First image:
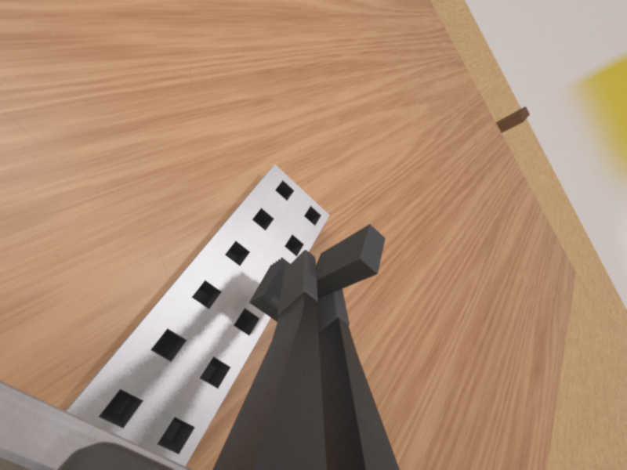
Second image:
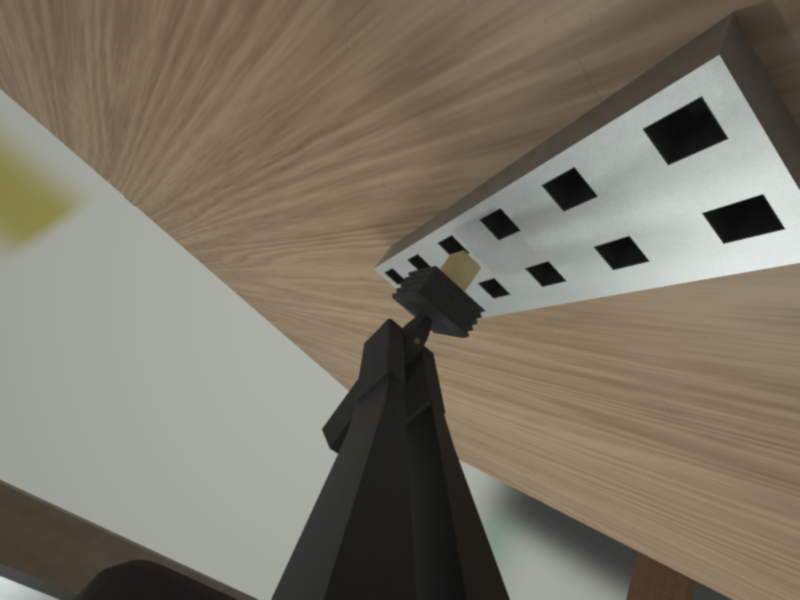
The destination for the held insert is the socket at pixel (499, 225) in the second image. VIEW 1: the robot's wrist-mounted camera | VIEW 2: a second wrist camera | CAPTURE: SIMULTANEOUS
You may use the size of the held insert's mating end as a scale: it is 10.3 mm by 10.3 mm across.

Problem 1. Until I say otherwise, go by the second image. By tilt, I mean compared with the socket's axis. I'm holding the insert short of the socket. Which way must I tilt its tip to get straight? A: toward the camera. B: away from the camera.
B
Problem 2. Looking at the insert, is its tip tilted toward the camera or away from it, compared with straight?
toward
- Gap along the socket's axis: 14 mm
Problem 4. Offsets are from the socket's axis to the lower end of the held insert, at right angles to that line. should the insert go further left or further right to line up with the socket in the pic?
further right
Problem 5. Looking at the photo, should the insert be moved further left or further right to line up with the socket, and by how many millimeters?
Further right, 4 mm
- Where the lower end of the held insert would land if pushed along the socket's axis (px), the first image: [256, 304]
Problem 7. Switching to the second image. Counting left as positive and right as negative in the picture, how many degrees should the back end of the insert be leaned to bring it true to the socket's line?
-2°
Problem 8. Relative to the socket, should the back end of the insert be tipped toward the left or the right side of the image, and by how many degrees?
Toward the right side, 2 degrees
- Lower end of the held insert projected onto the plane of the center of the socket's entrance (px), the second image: [481, 236]
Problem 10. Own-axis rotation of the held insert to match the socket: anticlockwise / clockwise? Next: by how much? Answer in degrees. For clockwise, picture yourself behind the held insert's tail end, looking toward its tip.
0°
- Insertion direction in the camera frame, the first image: [-0.55, 0.26, 0.80]
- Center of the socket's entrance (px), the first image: [247, 321]
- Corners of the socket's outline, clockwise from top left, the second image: [480, 220], [500, 209], [519, 230], [498, 239]
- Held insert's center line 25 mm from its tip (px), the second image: [431, 308]
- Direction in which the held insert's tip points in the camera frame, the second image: [0.58, -0.78, 0.23]
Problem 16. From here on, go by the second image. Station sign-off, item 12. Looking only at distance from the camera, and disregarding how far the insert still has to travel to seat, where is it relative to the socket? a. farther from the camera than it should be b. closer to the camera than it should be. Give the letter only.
a
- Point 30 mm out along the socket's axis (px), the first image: [267, 321]
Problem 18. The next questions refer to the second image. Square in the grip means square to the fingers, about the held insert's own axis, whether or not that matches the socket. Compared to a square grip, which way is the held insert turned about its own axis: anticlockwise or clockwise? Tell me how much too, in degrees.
0°
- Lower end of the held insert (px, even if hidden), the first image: [265, 302]
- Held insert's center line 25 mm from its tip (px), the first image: [288, 291]
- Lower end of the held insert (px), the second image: [466, 260]
